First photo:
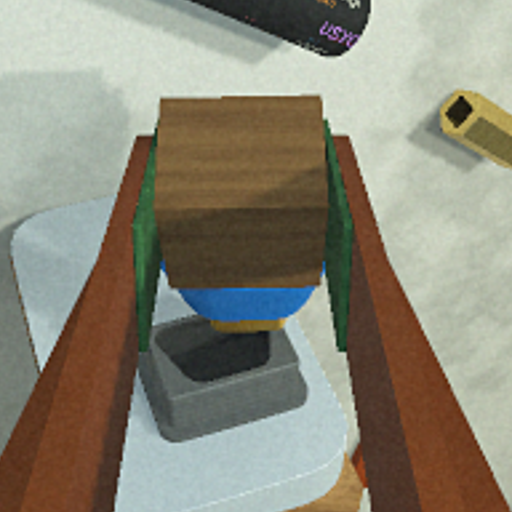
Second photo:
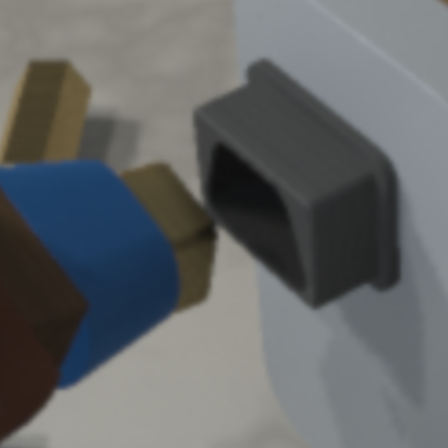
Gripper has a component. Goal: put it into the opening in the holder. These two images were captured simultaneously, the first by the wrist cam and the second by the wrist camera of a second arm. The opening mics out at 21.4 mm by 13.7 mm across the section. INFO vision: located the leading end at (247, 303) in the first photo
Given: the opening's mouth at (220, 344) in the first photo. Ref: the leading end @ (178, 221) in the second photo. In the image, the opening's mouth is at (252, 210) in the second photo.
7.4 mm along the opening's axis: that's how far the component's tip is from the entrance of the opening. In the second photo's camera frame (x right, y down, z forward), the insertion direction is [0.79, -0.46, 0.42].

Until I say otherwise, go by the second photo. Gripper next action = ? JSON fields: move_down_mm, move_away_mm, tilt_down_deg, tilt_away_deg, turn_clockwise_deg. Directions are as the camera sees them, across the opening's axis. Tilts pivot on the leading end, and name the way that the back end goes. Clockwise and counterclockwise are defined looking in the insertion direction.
{"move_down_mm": 2.9, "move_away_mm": -5.5, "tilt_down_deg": 5, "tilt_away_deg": 14, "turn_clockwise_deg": -20}
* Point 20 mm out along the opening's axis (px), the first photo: (218, 272)
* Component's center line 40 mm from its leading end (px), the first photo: (242, 187)
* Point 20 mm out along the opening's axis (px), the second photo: (117, 277)
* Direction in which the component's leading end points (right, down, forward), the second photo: [0.69, -0.34, 0.63]
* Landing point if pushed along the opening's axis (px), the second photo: (226, 197)
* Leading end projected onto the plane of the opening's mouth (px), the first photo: (247, 329)
